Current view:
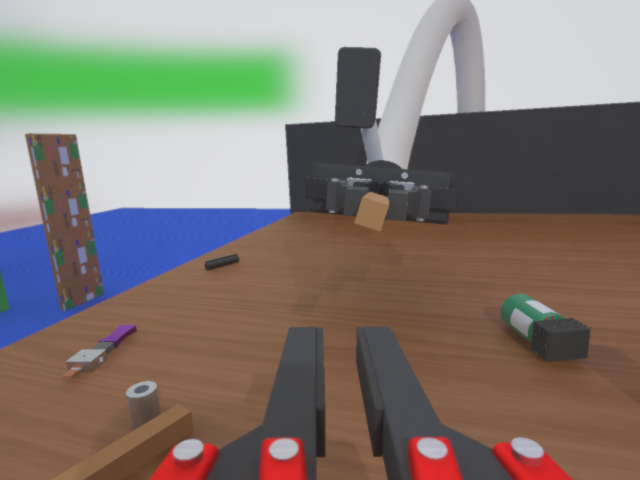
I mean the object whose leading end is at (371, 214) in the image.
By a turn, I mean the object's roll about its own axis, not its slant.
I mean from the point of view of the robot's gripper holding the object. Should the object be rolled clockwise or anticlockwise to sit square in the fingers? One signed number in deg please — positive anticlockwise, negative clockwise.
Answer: -12
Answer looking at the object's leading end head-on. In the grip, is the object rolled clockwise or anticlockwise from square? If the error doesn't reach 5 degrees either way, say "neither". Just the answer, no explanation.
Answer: Clockwise
